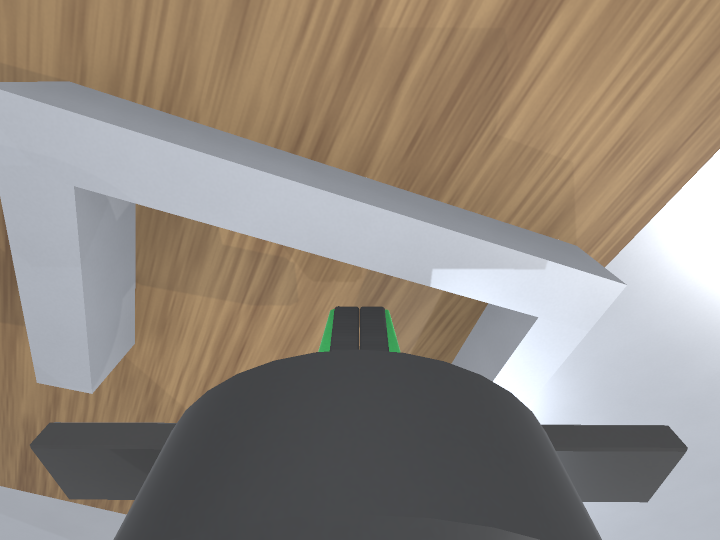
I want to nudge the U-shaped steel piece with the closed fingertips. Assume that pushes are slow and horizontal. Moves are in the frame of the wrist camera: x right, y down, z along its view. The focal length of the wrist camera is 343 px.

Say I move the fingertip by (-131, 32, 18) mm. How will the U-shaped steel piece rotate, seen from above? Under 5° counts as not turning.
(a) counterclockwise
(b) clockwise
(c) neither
c

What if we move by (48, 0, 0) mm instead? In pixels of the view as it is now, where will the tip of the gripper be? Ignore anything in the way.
(501, 330)

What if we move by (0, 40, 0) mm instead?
(359, 449)

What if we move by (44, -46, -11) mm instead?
(505, 186)

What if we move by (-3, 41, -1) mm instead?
(349, 454)

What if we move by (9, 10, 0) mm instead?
(387, 360)
